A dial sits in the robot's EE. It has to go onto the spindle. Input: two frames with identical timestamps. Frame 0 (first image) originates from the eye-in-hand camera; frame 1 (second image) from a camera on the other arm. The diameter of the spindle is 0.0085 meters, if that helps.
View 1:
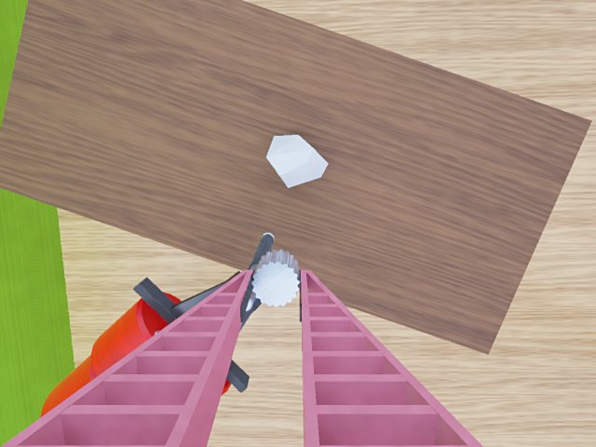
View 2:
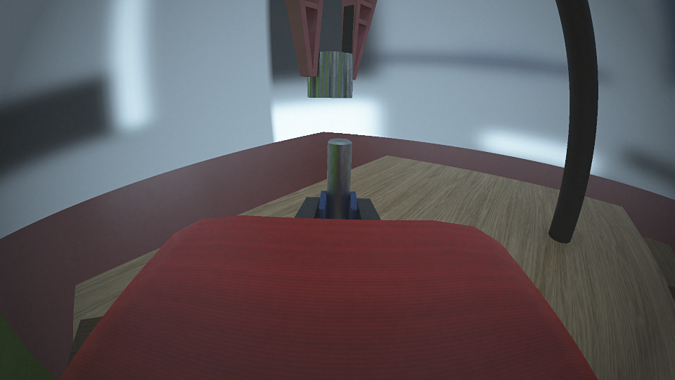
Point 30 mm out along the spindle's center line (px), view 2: [342, 52]
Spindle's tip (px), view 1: [244, 304]
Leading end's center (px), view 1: [278, 269]
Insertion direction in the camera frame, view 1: [0.00, -0.19, 0.98]
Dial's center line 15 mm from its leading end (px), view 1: [276, 280]
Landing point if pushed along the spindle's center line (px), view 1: [279, 261]
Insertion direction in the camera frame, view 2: [-0.03, 0.93, 0.37]
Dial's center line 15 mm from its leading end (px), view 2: [330, 64]
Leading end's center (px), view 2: [329, 97]
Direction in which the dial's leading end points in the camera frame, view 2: [-0.02, 0.93, 0.38]
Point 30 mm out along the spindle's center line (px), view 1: [234, 332]
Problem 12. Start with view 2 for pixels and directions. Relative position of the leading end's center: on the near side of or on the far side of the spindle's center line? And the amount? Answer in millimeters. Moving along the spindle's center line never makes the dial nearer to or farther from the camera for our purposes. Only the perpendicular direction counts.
Far side, 29.9 mm
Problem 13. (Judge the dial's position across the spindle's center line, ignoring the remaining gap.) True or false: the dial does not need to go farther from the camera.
True
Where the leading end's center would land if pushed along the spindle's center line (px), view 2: [329, 127]
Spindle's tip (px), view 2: [339, 140]
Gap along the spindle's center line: 14.0 mm
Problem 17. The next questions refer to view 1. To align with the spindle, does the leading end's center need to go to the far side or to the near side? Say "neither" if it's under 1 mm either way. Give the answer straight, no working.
Far side
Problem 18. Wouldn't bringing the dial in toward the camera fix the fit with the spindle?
No
